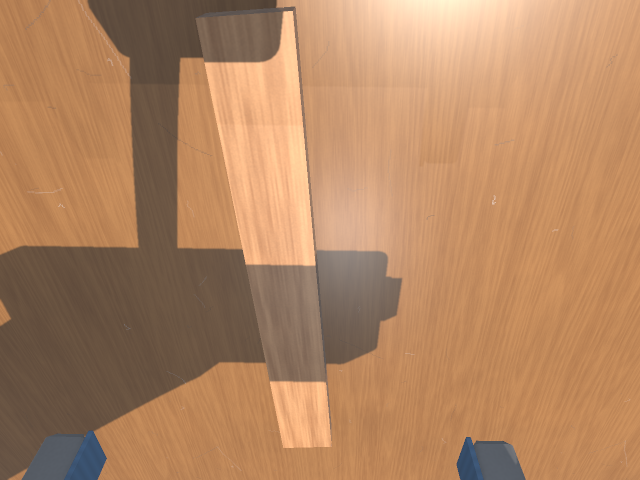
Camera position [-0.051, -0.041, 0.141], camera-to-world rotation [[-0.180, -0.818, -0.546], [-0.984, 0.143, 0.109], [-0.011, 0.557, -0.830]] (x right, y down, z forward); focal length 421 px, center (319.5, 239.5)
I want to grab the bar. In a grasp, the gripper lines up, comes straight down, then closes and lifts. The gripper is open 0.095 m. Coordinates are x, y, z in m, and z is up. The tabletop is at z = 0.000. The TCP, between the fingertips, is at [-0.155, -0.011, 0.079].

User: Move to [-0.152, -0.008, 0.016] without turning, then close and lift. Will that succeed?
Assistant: No
